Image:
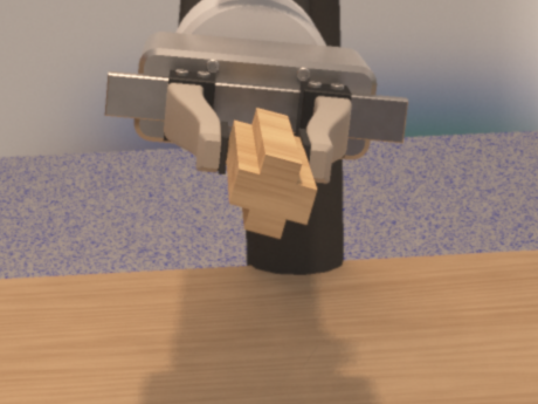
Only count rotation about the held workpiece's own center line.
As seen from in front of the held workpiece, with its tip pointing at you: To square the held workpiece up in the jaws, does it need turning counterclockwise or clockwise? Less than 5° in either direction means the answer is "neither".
counterclockwise

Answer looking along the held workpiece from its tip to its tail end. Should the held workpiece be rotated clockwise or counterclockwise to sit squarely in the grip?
counterclockwise

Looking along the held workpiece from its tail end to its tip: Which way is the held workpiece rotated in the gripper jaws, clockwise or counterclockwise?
counterclockwise
